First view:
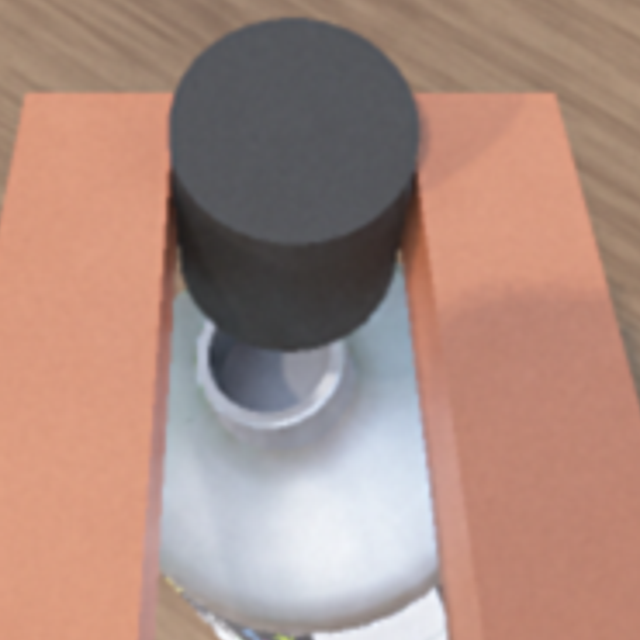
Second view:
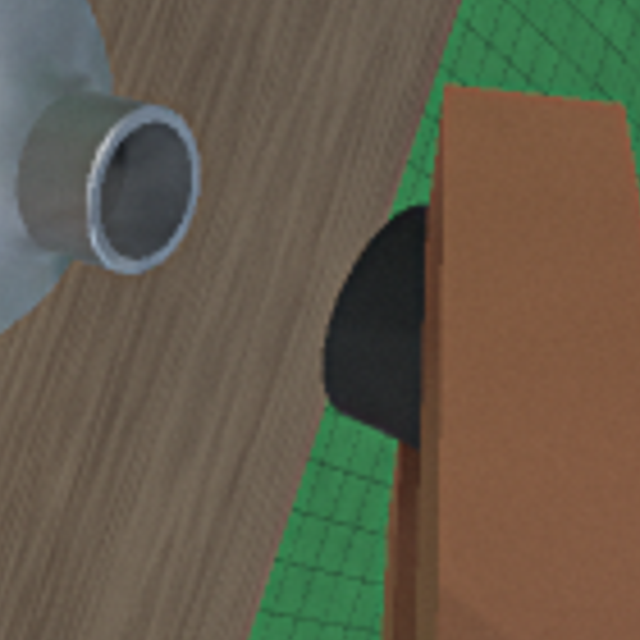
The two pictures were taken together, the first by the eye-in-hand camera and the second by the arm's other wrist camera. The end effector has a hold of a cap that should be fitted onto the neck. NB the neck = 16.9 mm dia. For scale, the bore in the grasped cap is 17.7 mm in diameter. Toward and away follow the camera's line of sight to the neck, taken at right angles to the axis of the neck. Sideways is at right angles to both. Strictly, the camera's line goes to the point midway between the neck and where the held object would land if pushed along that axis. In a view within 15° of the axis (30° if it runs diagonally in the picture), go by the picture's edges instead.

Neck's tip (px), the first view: (268, 353)
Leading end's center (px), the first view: (287, 250)
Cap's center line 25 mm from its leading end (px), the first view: (293, 134)
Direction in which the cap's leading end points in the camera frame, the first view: [0.00, 0.41, 0.91]
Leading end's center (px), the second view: (386, 309)
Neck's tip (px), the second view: (147, 191)
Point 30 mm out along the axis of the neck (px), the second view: (401, 256)
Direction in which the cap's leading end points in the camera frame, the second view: [-0.84, -0.38, 0.38]
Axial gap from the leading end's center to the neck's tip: 0.028 m
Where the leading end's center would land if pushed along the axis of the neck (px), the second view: (157, 246)
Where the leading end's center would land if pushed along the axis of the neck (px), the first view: (324, 344)
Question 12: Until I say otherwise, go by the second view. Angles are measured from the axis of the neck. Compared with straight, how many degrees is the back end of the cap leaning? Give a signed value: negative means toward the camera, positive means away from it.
+5°
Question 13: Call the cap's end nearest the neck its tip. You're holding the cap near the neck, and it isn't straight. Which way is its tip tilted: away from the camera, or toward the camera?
toward
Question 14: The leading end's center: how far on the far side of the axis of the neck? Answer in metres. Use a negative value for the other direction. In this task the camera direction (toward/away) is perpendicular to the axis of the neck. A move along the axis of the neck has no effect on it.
0.004
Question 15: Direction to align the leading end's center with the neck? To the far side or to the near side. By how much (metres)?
Near side, 0.004 m
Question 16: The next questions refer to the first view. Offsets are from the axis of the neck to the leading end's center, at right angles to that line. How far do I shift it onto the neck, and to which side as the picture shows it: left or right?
6 mm to the left
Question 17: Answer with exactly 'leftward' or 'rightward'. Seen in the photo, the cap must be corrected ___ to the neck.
leftward
